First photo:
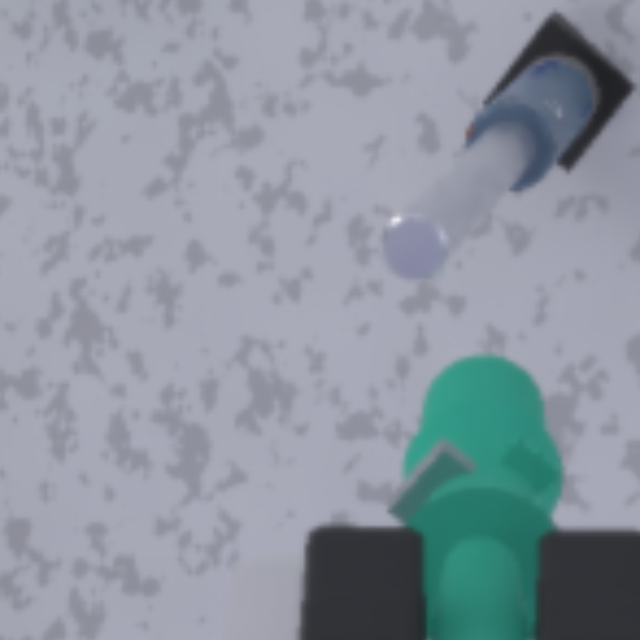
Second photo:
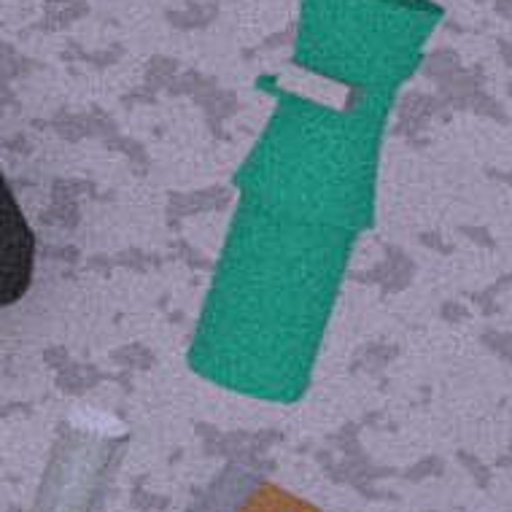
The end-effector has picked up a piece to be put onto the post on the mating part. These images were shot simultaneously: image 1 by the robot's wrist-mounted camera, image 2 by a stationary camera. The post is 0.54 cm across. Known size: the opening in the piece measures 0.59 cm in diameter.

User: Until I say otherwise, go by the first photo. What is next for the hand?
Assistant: Swing the piece's back end 9° left, pivoting on its leading end. Move the piece 6.0 mm left and 12.0 mm up in the image. Then slide it straight on.
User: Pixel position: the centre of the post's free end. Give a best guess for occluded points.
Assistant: [413, 248]
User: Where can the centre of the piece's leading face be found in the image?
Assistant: [483, 412]
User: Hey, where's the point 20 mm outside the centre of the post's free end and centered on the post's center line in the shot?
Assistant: [355, 309]
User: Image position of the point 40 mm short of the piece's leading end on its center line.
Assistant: [480, 622]
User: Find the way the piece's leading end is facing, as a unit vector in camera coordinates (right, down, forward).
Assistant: [-0.01, -0.31, 0.95]
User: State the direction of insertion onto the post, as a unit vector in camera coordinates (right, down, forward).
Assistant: [0.15, -0.28, 0.95]
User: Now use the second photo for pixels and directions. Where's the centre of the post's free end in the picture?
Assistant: [98, 421]
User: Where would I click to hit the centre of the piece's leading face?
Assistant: [242, 381]
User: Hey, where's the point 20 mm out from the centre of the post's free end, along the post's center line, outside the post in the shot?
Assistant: [182, 187]
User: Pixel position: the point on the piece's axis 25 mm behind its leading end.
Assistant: [343, 77]
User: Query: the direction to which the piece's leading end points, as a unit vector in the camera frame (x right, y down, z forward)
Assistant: [-0.28, 0.94, 0.17]
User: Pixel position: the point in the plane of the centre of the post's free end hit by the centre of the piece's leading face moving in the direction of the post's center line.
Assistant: [229, 418]
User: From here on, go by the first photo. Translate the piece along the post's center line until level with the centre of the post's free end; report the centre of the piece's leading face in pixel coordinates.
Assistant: [490, 400]
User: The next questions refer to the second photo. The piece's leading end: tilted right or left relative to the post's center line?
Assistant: Right
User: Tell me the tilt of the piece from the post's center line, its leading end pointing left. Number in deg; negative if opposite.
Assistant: -2
